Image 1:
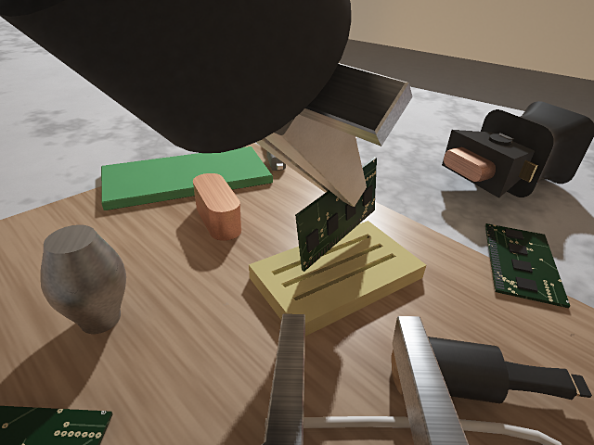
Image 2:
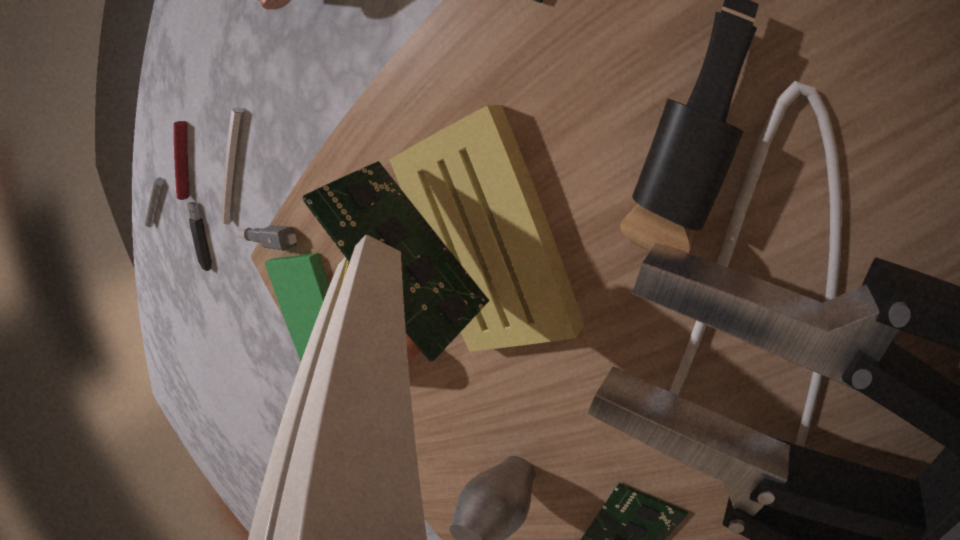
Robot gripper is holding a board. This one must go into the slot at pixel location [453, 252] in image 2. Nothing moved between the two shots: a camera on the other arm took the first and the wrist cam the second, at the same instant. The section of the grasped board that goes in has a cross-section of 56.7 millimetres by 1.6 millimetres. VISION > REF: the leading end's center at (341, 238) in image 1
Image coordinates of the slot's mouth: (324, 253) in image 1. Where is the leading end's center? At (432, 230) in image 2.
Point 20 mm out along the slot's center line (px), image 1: (327, 219)
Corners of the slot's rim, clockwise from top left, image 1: (273, 271), (367, 234), (369, 236), (275, 274)
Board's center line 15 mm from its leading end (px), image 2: (402, 251)
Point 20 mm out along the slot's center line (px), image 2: (414, 274)
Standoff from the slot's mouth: 5.6 mm
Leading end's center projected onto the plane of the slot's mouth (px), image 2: (443, 226)
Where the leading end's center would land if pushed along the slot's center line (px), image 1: (339, 247)
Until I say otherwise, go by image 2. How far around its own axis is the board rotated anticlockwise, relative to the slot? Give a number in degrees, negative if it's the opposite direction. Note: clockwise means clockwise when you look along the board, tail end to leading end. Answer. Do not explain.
16
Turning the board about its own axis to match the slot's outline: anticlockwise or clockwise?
Clockwise
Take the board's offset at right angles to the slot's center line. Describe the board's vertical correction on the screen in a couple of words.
Move it down
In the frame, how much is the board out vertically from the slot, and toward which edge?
9.3 mm, toward the top edge
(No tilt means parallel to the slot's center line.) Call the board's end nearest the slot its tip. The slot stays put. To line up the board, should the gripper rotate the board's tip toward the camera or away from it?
Rotate the tip 3° away from the camera.
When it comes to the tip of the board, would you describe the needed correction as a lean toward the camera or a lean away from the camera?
Away
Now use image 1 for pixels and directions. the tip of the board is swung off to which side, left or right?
right
